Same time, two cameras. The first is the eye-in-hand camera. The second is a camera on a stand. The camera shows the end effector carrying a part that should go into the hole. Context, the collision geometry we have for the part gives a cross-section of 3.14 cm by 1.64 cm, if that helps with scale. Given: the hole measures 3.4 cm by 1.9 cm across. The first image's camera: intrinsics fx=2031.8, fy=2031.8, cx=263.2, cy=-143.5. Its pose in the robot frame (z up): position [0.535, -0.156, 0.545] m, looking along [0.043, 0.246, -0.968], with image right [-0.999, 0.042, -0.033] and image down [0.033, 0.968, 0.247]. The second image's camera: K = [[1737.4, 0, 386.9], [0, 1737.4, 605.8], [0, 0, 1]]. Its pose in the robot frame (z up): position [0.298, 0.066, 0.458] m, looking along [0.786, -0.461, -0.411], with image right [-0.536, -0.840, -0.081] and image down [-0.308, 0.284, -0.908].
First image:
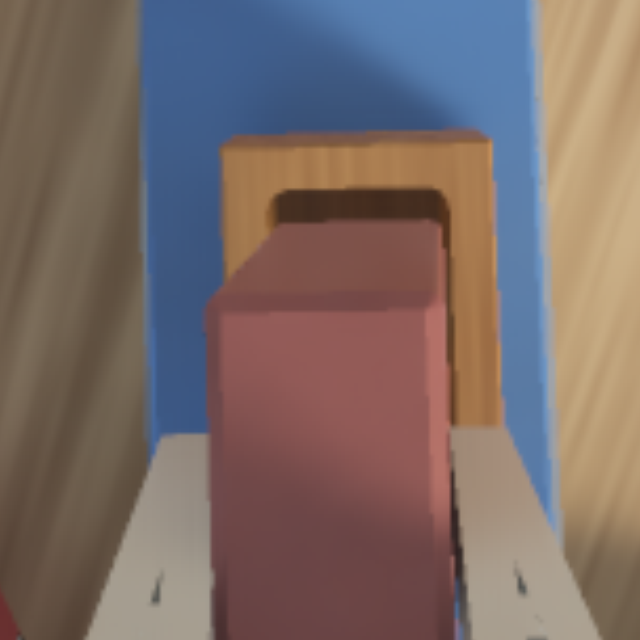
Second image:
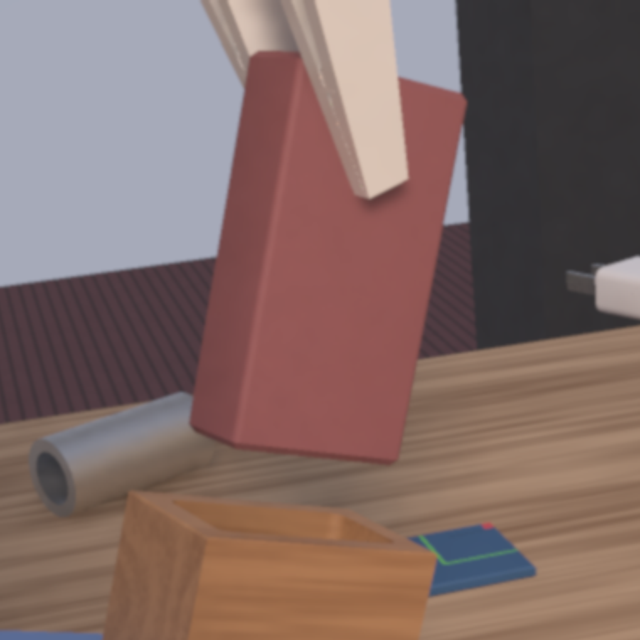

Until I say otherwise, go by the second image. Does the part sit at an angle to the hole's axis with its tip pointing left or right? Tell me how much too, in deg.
Right, 1°
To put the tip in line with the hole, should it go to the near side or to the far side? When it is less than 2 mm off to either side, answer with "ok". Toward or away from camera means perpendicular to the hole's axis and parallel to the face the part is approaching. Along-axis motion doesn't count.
ok
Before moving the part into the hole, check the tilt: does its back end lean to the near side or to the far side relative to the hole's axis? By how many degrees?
Far side, 2°
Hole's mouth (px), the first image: [362, 355]
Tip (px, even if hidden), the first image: [362, 384]
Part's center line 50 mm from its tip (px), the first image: [336, 498]
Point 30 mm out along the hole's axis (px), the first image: [363, 406]
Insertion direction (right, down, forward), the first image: [0.05, 0.09, 0.99]
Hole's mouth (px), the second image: [284, 521]
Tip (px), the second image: [293, 449]
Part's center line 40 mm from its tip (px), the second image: [337, 200]
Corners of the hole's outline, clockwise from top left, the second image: [166, 499], [340, 513], [399, 544], [220, 531]
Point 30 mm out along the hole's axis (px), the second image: [320, 341]
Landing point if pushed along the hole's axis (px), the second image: [278, 521]
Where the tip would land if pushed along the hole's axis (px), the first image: [362, 365]
